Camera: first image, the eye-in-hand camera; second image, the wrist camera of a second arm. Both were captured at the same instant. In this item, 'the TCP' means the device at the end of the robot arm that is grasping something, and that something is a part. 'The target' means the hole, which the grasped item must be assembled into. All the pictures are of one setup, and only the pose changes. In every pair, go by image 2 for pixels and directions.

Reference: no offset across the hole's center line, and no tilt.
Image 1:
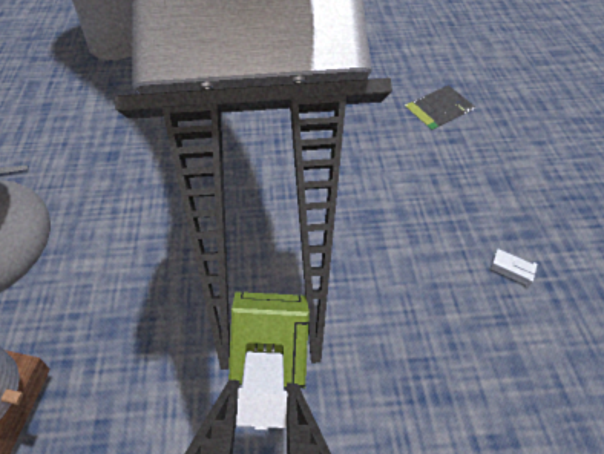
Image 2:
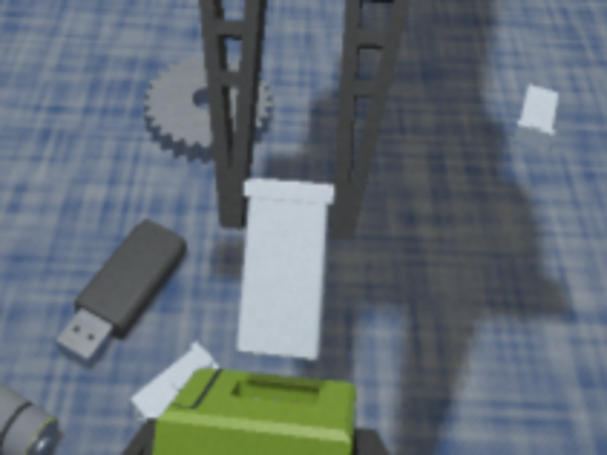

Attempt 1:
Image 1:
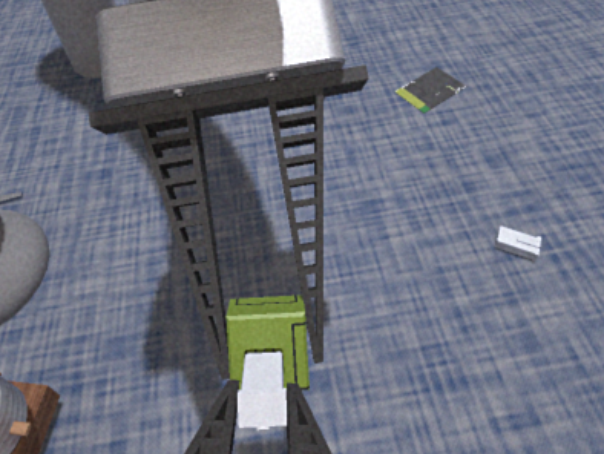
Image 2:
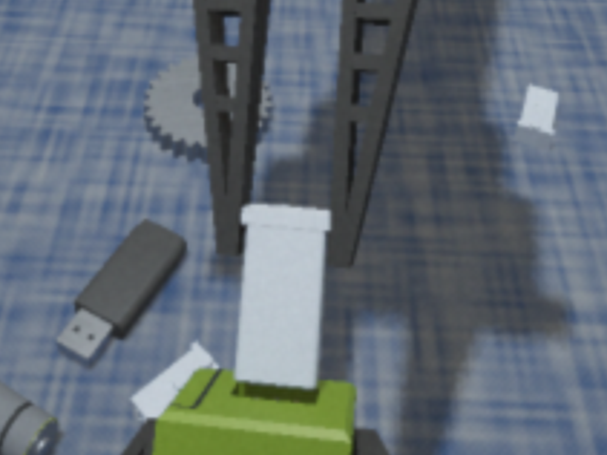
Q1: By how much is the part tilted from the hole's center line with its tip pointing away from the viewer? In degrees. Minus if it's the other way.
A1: 0
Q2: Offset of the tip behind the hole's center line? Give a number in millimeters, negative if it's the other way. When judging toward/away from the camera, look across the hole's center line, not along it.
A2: 0.1
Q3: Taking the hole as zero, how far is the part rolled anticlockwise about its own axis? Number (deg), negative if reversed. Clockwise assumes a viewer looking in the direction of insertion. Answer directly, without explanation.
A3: 0
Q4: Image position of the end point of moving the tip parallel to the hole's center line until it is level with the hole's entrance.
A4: [276, 391]

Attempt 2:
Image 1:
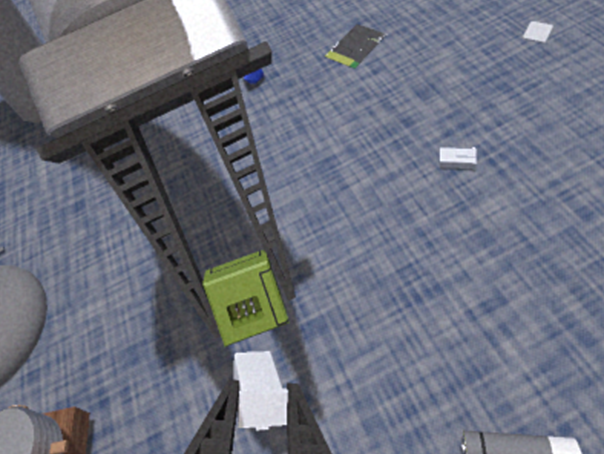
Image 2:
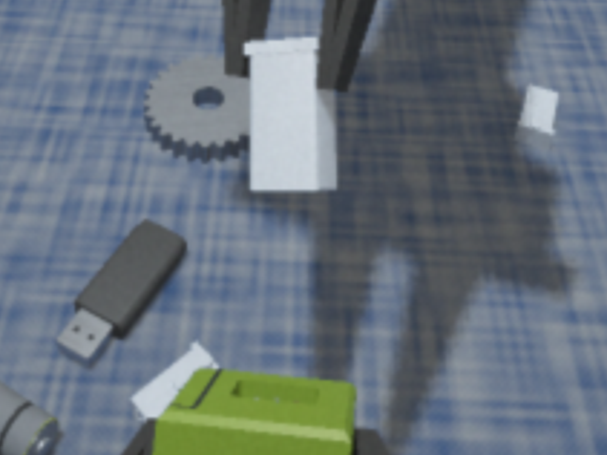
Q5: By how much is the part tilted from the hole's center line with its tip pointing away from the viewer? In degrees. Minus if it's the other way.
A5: -3
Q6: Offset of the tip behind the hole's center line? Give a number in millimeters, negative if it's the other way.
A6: 5.8
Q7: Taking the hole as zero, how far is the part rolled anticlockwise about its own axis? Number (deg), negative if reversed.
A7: -21
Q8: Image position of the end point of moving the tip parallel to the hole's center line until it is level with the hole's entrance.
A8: [279, 381]

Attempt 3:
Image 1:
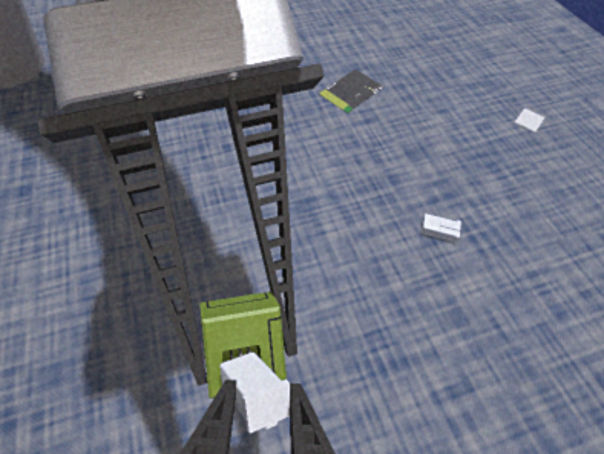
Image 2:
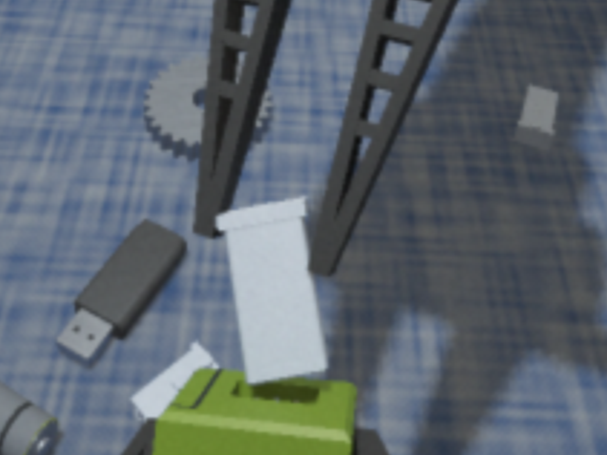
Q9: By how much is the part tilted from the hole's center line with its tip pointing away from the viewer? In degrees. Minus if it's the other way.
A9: -1
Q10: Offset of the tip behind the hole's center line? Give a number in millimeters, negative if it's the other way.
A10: 1.1
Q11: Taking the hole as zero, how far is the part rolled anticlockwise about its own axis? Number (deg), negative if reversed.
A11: 2
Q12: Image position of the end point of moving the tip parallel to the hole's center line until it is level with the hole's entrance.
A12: [287, 390]
